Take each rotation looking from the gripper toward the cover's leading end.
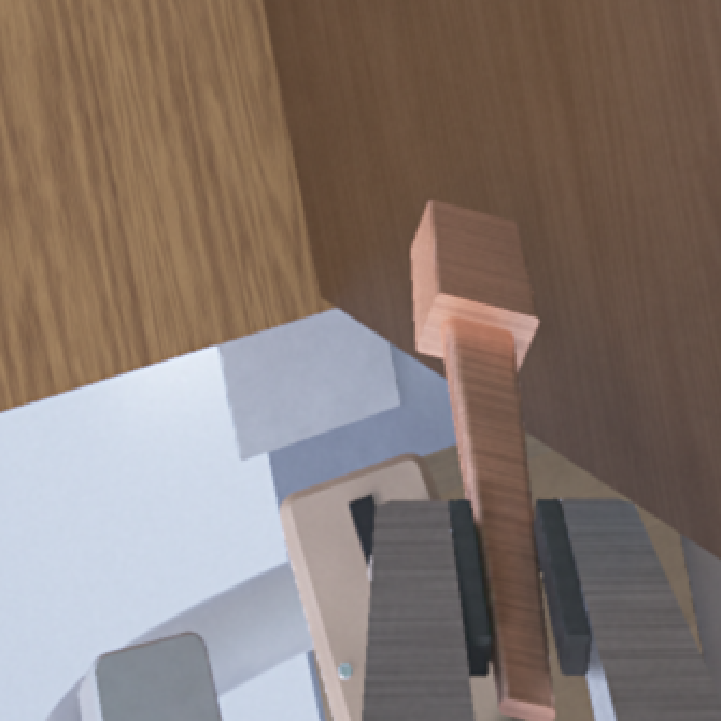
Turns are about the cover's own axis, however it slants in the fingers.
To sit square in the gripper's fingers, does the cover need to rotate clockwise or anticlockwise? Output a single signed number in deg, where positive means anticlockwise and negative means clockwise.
16.4

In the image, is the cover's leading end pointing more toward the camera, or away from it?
away
